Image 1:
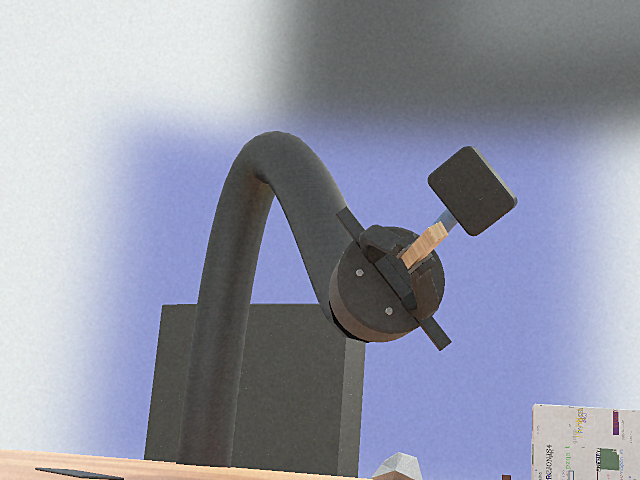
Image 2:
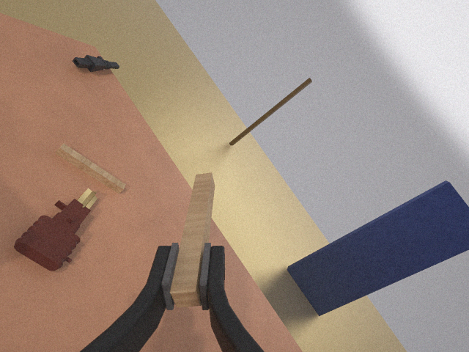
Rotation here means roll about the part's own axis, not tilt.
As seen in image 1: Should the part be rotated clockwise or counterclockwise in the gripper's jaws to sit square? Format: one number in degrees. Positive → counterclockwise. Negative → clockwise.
8.9
